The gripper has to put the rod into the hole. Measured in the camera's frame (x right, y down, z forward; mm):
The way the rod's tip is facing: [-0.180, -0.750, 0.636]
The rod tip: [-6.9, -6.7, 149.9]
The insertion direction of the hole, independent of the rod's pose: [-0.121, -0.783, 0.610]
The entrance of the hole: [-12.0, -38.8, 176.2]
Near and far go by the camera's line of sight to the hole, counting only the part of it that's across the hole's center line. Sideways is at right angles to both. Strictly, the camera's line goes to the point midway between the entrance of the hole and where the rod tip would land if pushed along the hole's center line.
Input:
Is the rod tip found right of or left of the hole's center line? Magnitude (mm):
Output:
Right, 0.1 mm
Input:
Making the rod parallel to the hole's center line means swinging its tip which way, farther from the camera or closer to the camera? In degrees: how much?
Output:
Closer, 2°
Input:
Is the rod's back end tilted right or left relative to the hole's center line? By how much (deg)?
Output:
Right, 4°
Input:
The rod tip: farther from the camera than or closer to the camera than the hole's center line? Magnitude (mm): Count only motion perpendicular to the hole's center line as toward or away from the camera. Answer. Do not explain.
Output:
Closer, 1.0 mm
